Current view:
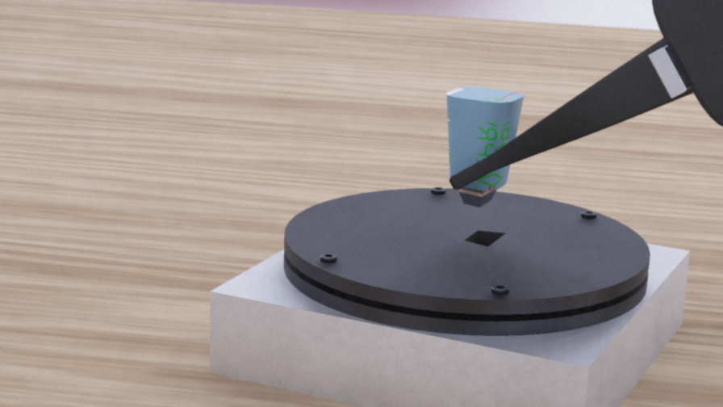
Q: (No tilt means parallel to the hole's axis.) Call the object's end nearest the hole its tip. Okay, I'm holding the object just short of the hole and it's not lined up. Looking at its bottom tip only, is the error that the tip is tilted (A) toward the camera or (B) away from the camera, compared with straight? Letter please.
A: A
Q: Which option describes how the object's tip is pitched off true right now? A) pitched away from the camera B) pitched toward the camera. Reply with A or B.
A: B
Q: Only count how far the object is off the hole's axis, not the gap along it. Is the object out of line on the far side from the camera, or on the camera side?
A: On the far side from the camera, 7.9 mm.
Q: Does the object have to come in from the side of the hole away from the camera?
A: Yes
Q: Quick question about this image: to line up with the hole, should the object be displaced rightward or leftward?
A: It should be displaced rightward.
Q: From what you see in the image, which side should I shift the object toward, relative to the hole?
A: The right
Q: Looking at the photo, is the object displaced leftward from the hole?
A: Yes
